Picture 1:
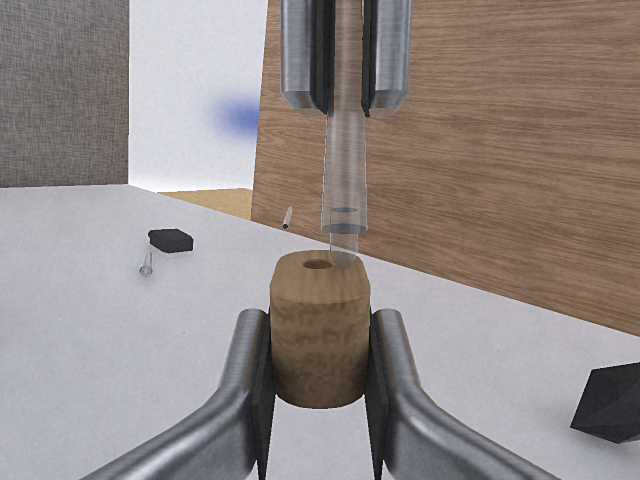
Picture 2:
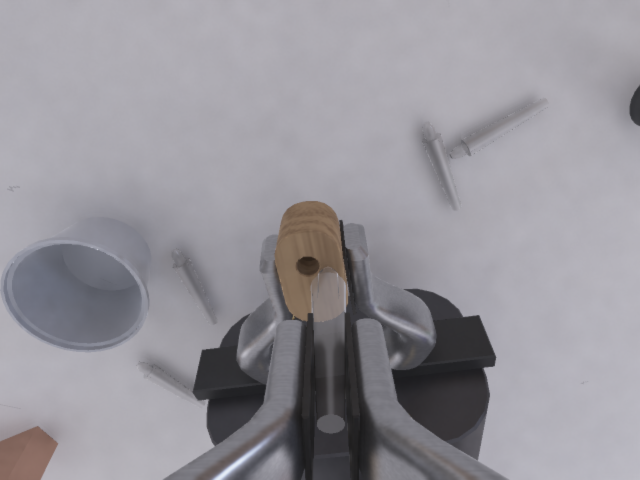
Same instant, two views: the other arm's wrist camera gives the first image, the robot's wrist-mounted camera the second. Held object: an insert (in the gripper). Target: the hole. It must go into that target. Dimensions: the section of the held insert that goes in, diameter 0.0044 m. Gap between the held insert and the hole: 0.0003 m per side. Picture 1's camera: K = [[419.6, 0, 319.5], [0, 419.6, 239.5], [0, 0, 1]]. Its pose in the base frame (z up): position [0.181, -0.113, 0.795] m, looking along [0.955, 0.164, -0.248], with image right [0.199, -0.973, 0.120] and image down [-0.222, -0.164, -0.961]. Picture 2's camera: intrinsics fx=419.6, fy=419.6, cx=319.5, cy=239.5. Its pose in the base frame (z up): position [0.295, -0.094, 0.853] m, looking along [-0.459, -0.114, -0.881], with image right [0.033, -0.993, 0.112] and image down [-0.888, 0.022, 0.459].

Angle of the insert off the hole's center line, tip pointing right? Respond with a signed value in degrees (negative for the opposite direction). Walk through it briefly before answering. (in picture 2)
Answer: Tip at (327, 270)
30 mm back along its center line: (329, 374)
If it were straight, that would be at (329, 374)
The difference has a component of 0.0 px right
At about 6.32 px/mm, that's 0.0 / 6.32 = 0.0 mm
Its rear end leans asin(0.0 / 30) = 0° that way
So: 0
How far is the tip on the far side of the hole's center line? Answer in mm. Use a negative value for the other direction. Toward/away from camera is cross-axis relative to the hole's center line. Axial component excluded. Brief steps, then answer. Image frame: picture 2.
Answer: Picture 2: tip at (327, 270), hole at (307, 266)
Picture 1: tip at (343, 266), hole at (317, 263)
Let g be the gap along the axis, d the offset away from picture 2's camera, and s the offset to the right in picture 2
s ≈ 4.4 mm
In picture 2 it looks 0.7 mm out along the axis: 0.54 g + 0.84 d - 0.04 s = 0.7
In picture 1 it looks -0.4 mm out along the axis: 0.95 g - 0.3 d - 0.06 s = -0.4
Solving: g = 0.2 mm, d = 0.9 mm
So: 0.9
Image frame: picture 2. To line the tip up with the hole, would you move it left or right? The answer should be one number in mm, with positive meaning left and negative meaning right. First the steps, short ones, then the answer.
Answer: Tip at (327, 270), hole at (307, 266)
Gap along the axis ≈ 0.1 mm
Pushed straight in, it lands at (327, 270)
Its miss has a component of 20.0 px right
Scale that way ≈ 4.54 px/mm
Offset = 20.0 / 4.54 = 4.4 mm
So: 4.4
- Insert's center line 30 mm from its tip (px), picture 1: (346, 68)
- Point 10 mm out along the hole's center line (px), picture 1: (317, 204)
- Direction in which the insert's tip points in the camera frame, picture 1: [0.00, 0.97, 0.25]
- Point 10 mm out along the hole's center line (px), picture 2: (306, 293)
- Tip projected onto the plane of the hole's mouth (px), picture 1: (343, 267)
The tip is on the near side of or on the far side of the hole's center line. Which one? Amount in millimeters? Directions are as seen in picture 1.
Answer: Near side, 1.6 mm
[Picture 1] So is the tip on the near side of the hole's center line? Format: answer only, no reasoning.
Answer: Yes
